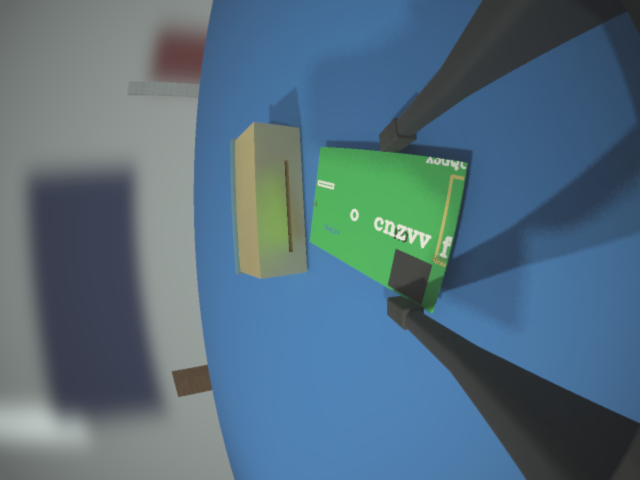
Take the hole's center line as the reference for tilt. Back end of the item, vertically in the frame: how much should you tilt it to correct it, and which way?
16°, up
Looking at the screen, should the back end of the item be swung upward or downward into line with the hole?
upward
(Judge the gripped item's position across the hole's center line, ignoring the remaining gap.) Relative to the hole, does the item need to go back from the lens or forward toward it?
Forward toward the lens, 8 mm.
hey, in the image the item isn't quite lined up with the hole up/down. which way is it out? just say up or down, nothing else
up
